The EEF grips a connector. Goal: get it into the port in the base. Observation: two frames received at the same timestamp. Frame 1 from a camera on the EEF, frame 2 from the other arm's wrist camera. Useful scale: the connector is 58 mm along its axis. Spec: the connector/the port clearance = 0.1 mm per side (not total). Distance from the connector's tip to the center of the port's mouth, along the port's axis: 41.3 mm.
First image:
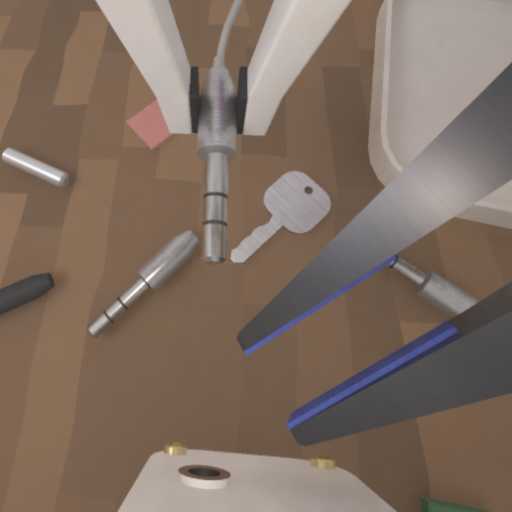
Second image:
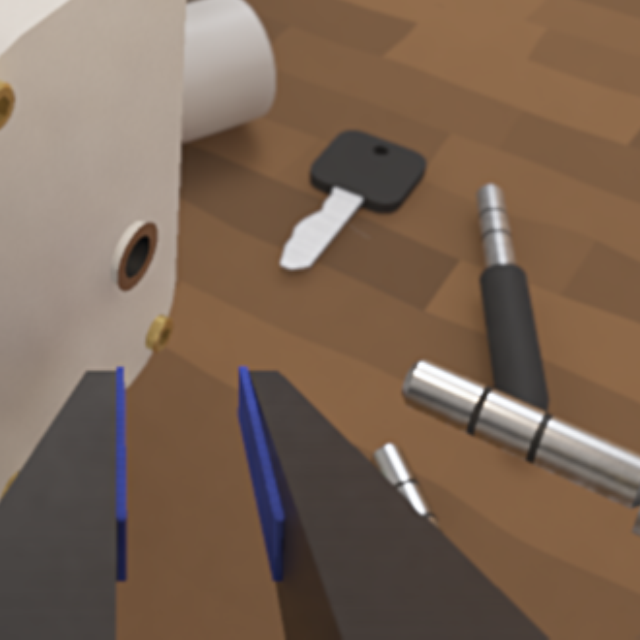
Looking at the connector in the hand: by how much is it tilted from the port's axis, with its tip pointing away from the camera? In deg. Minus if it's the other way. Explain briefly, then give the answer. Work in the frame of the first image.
Tip at x=213, y=263
50 mm back along its center line: x=218, y=95
If it were straight, that would be at x=218, y=95
The difference has a component of 0.0 px further from the camera
At about 1.93 px/mm, that's 0.0 / 1.93 = 0.0 mm
Its rear end leans asin(0.0 / 50) = 0° that way
=> 0
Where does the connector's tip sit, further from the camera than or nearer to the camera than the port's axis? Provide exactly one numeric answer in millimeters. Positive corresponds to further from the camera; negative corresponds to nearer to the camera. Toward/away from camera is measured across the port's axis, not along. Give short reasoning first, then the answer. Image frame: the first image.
The first image: tip at x=213, y=263, port at x=204, y=472
The second image: tip at x=408, y=379, port at x=137, y=256
Let g be the gap along the axis, d the offset away from the first image's camera, and s the offset to the right in the first image
s ≈ 0.8 mm
In the first image it looks 40.1 mm out along the axis: 0.98 g + 0.21 d = 40.1
In the second image it looks 0.0 mm across the axis (down is positive): 0.68 d + 0.73 s = 0.0
Solving: g = 41.1 mm, d = -0.9 mm
=> -0.9
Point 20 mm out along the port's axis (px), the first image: x=207, y=360
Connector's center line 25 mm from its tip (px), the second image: x=606, y=468
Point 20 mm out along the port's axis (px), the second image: x=262, y=313
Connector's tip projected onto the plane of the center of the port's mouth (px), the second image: x=134, y=255
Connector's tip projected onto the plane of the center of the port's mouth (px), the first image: x=208, y=473
